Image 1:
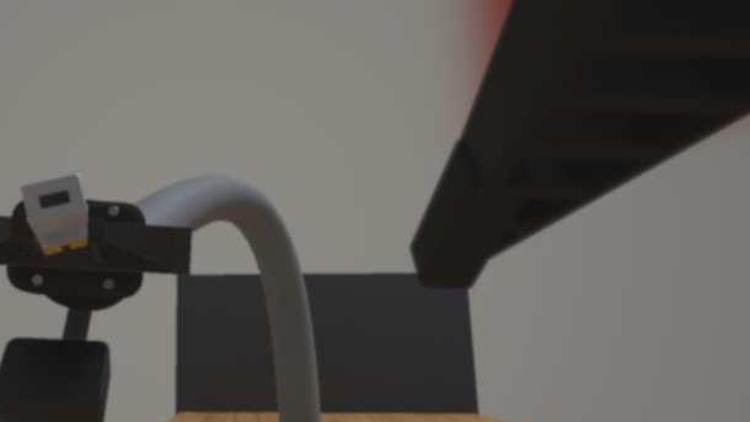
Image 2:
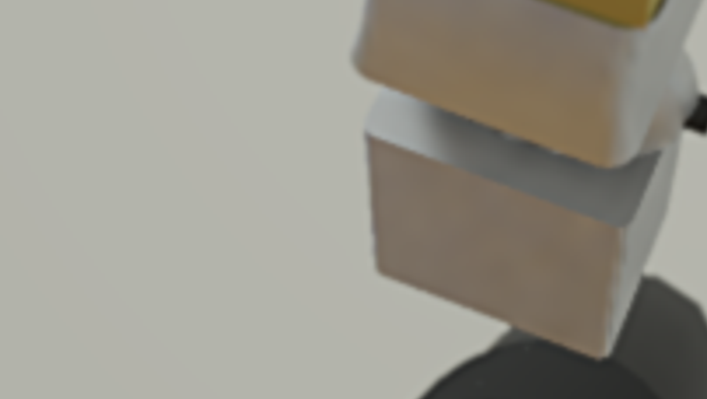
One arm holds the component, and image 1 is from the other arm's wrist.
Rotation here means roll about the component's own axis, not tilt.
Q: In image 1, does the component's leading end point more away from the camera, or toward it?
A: Toward
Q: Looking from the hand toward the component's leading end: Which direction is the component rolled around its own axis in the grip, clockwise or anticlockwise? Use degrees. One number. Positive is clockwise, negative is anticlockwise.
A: +18
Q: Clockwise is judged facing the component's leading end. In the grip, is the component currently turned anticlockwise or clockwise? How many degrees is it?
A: 18° anticlockwise
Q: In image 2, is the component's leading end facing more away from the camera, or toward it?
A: Away
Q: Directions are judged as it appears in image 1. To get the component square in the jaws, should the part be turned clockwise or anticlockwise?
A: Clockwise
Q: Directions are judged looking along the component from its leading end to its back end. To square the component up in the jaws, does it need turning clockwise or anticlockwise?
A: Clockwise
